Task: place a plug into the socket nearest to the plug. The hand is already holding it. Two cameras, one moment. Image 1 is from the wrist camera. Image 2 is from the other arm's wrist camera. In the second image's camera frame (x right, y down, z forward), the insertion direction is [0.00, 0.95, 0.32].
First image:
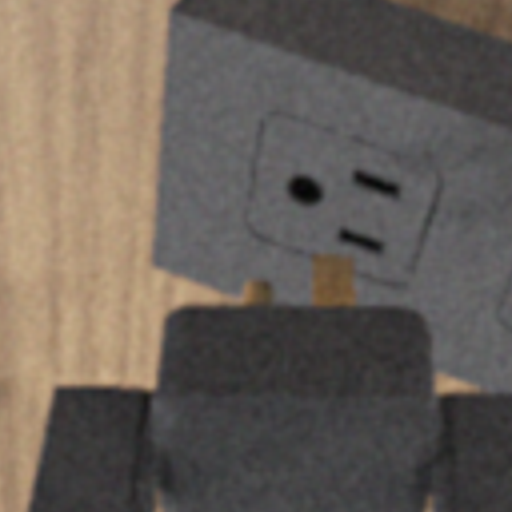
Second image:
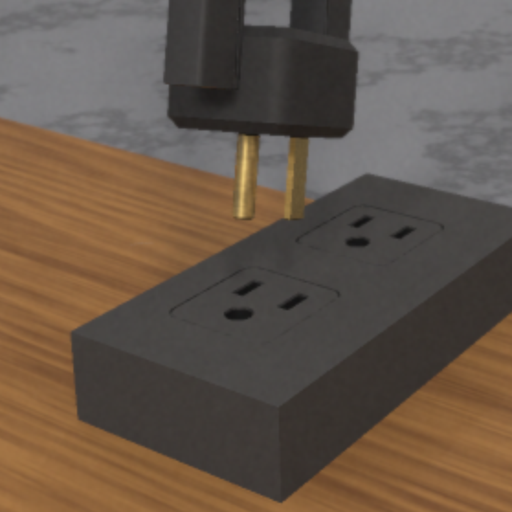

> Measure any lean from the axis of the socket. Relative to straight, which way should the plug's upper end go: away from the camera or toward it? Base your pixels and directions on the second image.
Its upper end should go toward the camera.
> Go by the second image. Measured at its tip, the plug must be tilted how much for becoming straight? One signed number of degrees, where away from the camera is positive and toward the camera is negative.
+18°
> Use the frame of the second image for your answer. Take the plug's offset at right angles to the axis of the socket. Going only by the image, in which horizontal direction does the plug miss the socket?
Rightward
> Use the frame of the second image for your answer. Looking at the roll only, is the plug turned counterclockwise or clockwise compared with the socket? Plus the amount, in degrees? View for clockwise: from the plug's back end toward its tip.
9° counterclockwise
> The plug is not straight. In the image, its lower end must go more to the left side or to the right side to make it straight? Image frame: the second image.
right
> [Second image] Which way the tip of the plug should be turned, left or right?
It should be turned to the right.
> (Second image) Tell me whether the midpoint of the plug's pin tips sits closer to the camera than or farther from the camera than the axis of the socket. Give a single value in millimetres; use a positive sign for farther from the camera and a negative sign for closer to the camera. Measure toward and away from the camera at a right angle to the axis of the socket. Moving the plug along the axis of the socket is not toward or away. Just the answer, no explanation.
0
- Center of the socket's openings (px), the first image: [338, 203]
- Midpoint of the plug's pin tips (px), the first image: [297, 289]
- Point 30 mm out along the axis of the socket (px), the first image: [275, 327]
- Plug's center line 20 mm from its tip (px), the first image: [296, 380]
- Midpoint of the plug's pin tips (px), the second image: [256, 218]
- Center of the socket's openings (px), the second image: [256, 303]
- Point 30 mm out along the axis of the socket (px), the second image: [251, 176]
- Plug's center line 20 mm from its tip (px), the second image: [263, 125]
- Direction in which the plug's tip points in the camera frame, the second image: [-0.07, 1.00, -0.01]
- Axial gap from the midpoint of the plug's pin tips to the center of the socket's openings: 20 mm
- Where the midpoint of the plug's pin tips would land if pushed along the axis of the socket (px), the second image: [259, 303]
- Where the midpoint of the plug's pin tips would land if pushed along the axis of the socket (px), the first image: [339, 207]
